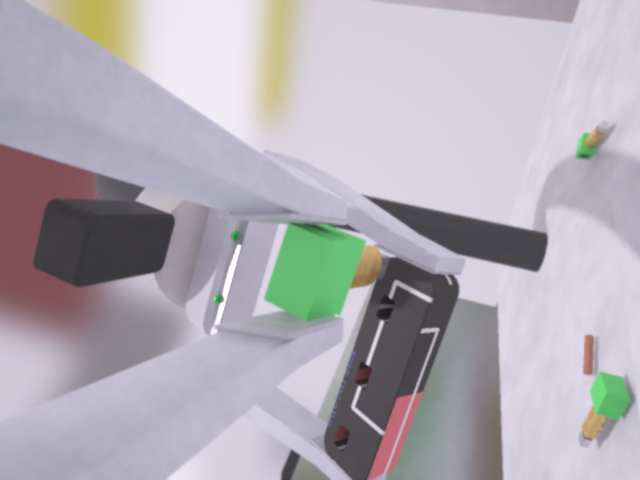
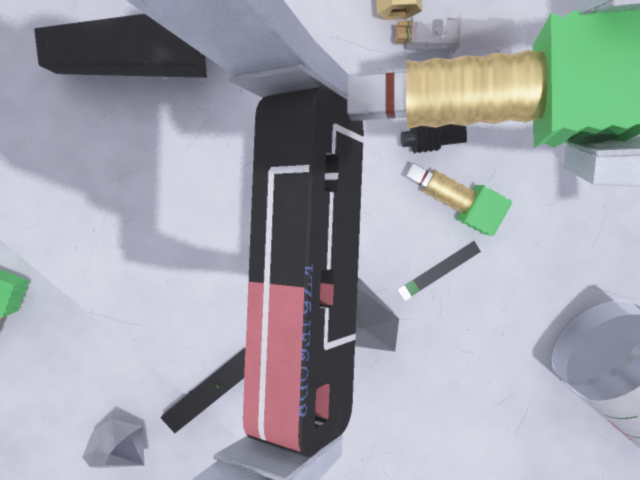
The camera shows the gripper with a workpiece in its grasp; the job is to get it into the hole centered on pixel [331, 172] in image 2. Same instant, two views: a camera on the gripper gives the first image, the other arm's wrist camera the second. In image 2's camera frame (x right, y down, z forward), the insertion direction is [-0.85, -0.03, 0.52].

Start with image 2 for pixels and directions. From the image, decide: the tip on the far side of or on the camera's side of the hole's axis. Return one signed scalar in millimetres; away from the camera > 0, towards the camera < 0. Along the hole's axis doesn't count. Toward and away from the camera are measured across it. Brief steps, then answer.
Image 2: tip at (349, 98), hole at (331, 172)
Image 1: tip at (379, 265), hole at (385, 309)
Let g be the gap along the axis, d the offset away from image 2's camera, and s the offset downward in image 2
s ≈ -15.5 mm
In image 2 it looks 4.4 mm out along the axis: 0.87 g + 0.5 d + 0.04 s = 4.4
In image 1 it looks 1.3 mm out along the axis: 0.63 g - 0.76 d + 0.16 s = 1.3
Solving: g = 5.8 mm, d = -0.1 mm
Final answer: -0.1
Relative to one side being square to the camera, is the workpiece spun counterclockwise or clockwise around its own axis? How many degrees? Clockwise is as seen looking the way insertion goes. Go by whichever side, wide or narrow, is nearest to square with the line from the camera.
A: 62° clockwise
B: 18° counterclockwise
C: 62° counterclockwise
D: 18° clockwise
D
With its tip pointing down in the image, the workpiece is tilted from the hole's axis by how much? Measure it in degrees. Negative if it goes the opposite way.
-2
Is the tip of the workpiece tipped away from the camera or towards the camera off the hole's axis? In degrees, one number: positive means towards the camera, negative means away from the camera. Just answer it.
19
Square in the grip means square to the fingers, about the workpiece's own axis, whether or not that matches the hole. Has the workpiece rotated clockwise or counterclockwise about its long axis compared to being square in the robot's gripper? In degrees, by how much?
clockwise, 19°
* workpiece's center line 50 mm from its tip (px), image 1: (310, 270)
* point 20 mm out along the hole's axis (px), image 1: (347, 309)
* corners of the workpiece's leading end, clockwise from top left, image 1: (377, 251), (390, 257), (382, 278), (369, 272)
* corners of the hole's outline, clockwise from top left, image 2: (326, 150), (339, 155), (337, 193), (324, 190)
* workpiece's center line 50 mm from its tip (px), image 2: (607, 80)
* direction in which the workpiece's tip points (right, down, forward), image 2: [-0.98, 0.01, 0.21]
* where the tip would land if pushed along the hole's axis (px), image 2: (325, 102)
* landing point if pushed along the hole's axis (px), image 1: (390, 265)
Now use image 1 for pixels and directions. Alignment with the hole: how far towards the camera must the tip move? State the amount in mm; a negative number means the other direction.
-1.9
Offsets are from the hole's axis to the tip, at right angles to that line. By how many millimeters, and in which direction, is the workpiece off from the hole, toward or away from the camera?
1.9 mm toward the camera
